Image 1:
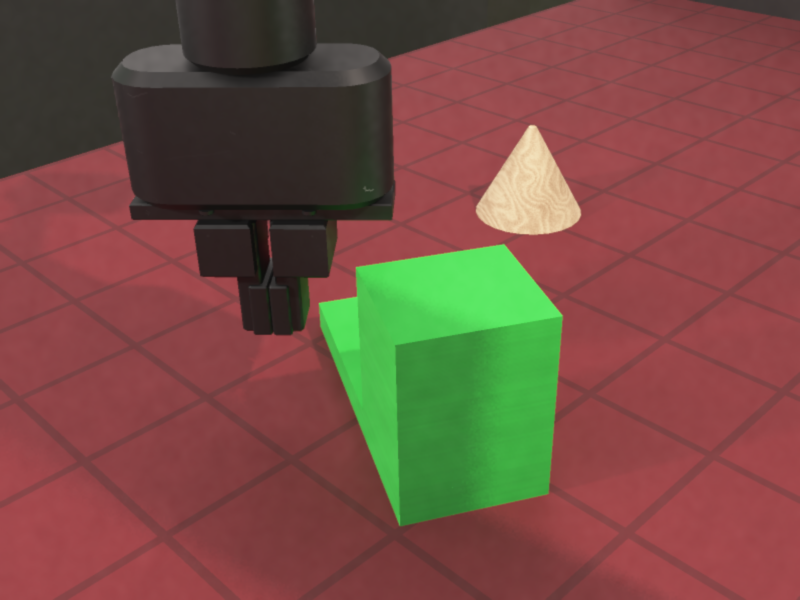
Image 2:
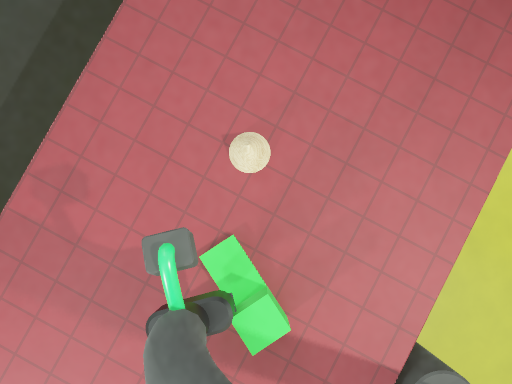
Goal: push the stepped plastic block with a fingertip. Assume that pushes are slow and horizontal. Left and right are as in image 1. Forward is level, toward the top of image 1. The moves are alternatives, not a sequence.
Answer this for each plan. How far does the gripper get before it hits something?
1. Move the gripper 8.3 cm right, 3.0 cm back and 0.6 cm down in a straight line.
About 1.5 cm
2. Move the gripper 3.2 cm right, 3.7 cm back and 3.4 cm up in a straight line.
About 3.7 cm
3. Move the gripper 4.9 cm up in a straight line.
All the way
